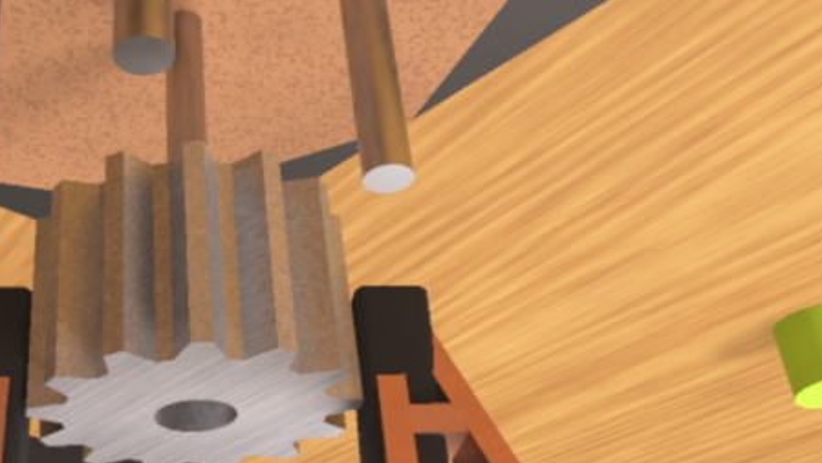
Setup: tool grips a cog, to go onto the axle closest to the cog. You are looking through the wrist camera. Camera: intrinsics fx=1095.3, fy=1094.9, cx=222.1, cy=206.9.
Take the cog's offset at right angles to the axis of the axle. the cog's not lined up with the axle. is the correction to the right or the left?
to the left

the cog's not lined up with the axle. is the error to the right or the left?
to the right

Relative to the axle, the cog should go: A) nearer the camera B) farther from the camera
A

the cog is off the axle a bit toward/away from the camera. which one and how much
away, 4.7 mm
